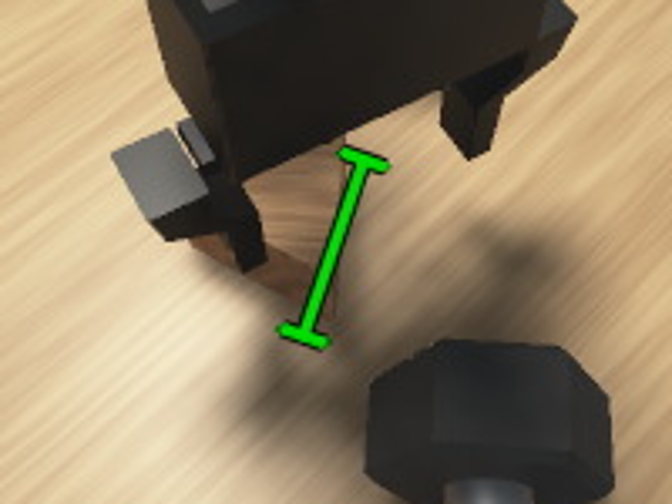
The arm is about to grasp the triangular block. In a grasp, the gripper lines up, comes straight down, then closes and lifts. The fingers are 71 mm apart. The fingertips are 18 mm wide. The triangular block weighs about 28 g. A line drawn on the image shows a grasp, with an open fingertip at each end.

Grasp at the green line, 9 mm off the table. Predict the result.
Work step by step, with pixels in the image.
Open fingertips: (303, 335) and (363, 159)
Way in: clear.
The fingers overlap it by 25 mm from their tips.
Width at the pads: 51 mm
Once gripped, the pads press on it head-on.
Weight: about 28 g
Center of mass: (286, 226), 15 mm horizontally from the middle of where it's gripped
The pads can hold that.
Answer: It's held firmly, and lifts cleanly.
